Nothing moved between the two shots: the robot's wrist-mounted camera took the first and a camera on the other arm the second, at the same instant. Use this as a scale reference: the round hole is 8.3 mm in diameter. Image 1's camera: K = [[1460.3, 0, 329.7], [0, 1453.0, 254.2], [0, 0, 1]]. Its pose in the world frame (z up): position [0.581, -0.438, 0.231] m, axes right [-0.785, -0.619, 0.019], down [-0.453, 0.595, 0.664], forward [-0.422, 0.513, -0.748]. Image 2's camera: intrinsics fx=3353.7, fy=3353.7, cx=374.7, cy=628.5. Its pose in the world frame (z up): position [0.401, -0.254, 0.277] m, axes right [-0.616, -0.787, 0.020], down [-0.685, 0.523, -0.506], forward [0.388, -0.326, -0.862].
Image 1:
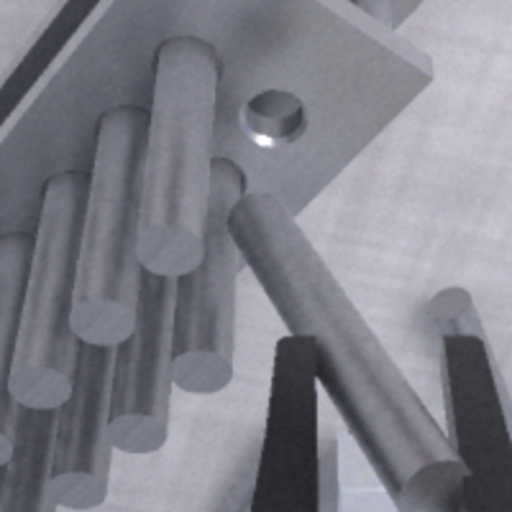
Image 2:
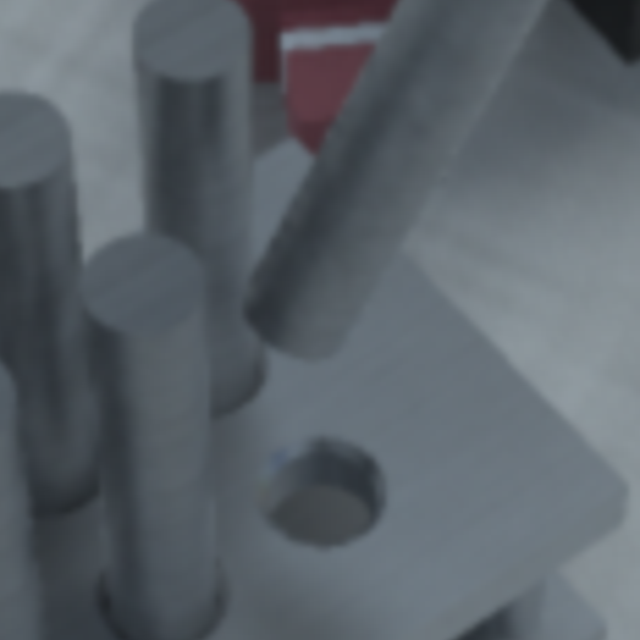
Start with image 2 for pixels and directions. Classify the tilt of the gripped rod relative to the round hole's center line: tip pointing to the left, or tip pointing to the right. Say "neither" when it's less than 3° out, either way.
left

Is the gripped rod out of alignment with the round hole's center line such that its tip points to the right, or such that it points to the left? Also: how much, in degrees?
left, 21°

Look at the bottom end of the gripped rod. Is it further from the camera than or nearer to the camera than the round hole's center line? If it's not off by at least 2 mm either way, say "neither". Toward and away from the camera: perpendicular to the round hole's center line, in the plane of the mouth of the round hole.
neither

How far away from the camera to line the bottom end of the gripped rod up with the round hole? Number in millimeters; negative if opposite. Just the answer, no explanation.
-0.4

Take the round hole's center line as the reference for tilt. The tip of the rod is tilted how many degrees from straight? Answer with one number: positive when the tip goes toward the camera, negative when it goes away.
+7°
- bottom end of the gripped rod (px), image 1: (256, 219)
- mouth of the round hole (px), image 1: (273, 118)
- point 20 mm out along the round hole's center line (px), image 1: (272, 208)
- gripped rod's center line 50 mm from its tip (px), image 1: (400, 438)
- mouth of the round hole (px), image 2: (321, 492)
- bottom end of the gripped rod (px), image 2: (295, 315)
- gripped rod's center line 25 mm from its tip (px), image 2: (433, 70)
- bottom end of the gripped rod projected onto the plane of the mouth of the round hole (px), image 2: (295, 487)
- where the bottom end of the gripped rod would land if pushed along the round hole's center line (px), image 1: (259, 118)

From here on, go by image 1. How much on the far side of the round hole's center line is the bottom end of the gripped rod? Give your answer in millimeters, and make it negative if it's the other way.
0.2

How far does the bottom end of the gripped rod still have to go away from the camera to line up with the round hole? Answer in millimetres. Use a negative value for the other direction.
-0.2
